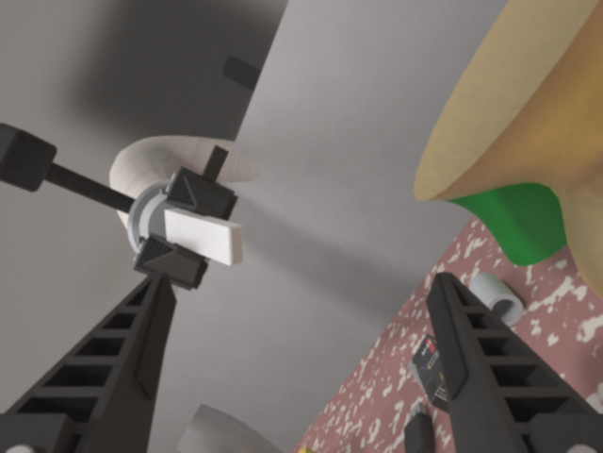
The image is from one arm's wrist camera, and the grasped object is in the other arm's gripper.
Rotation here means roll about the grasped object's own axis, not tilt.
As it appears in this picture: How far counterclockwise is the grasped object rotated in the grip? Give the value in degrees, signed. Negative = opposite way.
+30

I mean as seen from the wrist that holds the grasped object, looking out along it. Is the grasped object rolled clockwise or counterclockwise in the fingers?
clockwise
